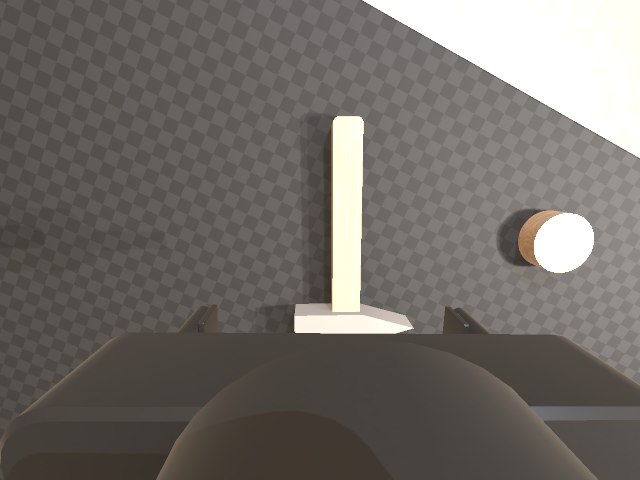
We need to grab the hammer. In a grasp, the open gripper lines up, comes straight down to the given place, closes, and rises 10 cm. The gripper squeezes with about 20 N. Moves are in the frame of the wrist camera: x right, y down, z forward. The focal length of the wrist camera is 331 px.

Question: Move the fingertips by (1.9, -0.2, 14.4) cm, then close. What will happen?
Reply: The fingers miss it, and close on air.
